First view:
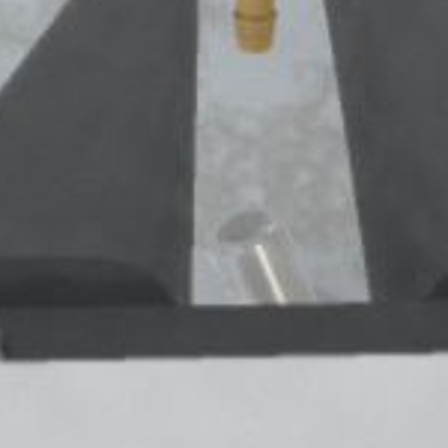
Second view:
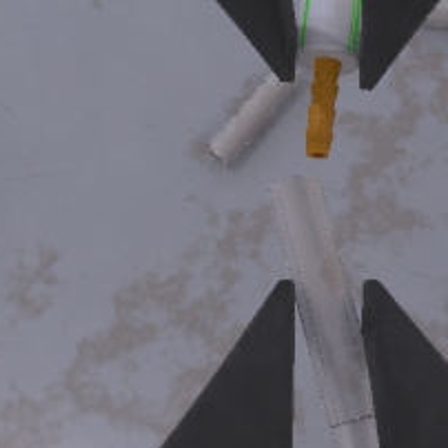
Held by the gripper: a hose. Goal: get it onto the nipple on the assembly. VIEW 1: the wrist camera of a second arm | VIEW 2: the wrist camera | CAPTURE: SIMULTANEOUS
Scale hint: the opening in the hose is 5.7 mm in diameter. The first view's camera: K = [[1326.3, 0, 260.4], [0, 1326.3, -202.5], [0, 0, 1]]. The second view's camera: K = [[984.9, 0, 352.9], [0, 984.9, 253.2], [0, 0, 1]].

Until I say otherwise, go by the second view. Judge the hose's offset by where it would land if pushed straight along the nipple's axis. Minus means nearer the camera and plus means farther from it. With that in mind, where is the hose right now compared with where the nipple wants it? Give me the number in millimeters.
-19.4 mm

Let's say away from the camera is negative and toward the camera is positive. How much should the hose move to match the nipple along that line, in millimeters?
-19.4 mm

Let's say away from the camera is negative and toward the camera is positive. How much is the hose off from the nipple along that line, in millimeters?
+19.4 mm

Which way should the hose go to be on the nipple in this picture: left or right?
right

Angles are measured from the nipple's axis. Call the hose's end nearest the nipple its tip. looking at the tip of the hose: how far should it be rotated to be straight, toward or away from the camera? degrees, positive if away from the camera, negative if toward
-2°

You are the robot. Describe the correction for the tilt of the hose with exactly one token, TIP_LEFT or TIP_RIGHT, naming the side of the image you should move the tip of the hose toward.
TIP_RIGHT

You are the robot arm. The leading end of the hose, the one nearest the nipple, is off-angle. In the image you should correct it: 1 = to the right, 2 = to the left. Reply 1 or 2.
1
